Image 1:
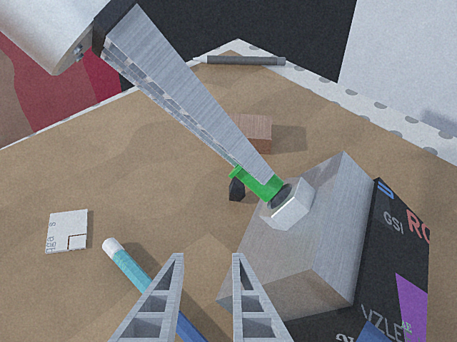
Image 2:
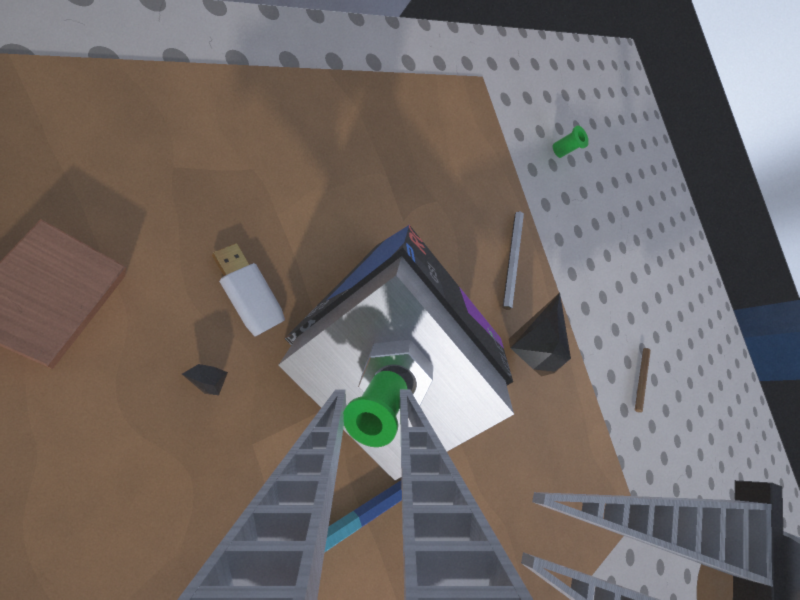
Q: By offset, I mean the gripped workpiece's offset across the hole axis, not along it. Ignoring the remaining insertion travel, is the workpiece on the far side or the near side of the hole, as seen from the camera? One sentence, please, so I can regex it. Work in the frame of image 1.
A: It is on the far side.
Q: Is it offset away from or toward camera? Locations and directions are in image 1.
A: Away
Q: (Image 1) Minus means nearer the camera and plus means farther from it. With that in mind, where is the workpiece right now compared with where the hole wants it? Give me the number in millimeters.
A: +1.9 mm
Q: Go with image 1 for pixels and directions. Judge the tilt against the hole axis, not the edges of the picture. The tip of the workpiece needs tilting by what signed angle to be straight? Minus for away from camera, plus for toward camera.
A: -11°
